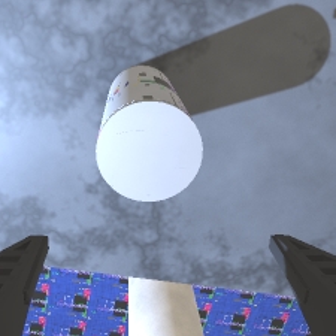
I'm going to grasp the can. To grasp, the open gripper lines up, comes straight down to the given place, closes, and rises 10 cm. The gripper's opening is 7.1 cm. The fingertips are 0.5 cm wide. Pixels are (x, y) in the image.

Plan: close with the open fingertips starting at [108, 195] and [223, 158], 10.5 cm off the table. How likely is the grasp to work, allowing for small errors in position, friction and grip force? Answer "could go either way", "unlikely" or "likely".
unlikely
